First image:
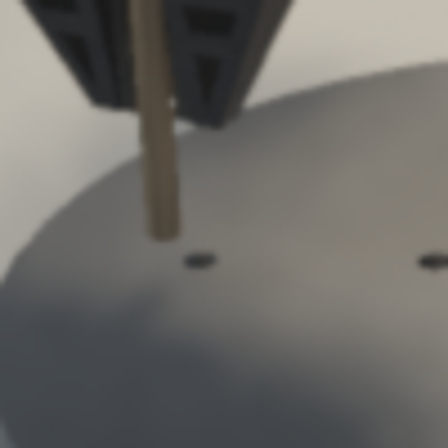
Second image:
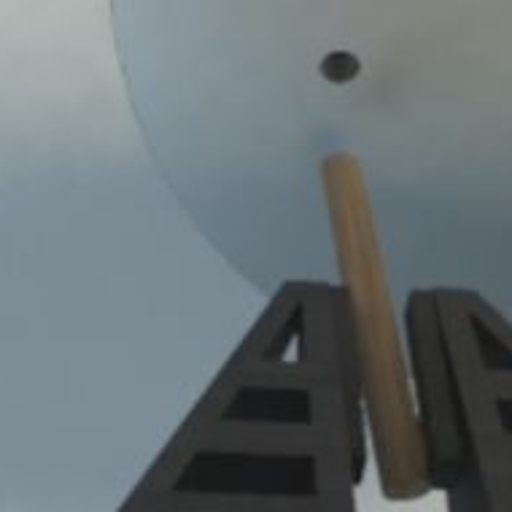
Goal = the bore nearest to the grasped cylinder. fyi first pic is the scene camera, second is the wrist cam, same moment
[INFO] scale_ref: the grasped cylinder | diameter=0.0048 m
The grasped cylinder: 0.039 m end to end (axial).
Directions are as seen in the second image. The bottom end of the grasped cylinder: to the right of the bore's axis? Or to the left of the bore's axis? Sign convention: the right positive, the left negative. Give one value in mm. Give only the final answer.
-1.5

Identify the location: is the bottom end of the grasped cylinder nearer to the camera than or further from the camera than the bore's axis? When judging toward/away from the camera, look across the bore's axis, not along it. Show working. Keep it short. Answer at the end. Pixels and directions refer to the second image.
The second image: leading end at x=338, y=165, bore at x=340, y=67
The first image: leading end at x=163, y=231, bore at x=200, y=260
Let g be the gap along the axis, d the offset away from the second image's camera, and s the offset to the right in the second image
s ≈ -1.5 mm
In the second image it looks 11.8 mm out along the axis: 0.61 g + 0.79 d + 0.01 s = 11.8
In the first image it looks 4.2 mm out along the axis: 0.89 g - 0.42 d - 0.17 s = 4.2
Solving: g = 8.4 mm, d = 8.5 mm
=> Further

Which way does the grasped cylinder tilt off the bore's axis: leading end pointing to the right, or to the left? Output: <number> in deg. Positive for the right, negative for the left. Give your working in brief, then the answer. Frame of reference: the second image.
Leading end at x=338, y=165
30 mm back along its center line: x=388, y=401
If it were straight, that would be at x=360, y=382
The difference has a component of 26.2 px to the right
At about 10.38 px/mm, that's 26.2 / 10.38 = 2.5 mm
Its rear end leans asin(2.5 / 30) = 5° that way, so its leading end points to the left
=> -5

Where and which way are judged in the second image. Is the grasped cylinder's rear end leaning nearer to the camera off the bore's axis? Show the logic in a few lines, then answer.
If it were straight, the grasped cylinder would be seen about 43° from end-on
It's seen about 51° from end-on
Its rear end leans 51 - 43 = 8° further from the camera, so its leading end points nearer to the camera
=> No
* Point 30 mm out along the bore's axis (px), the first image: x=180, y=61
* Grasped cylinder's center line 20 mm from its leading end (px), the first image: x=155, y=106
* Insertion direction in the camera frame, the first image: [0.12, 0.95, 0.29]
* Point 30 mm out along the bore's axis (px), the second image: x=361, y=254
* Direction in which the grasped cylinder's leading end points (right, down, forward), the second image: [-0.09, -0.67, 0.74]
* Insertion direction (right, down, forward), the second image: [0.01, -0.58, 0.82]
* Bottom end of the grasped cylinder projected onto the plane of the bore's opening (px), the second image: x=333, y=120
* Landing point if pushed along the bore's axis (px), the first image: x=169, y=287

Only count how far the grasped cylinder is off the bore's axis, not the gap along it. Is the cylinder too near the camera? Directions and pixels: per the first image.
Yes

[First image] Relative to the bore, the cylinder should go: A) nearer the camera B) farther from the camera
B
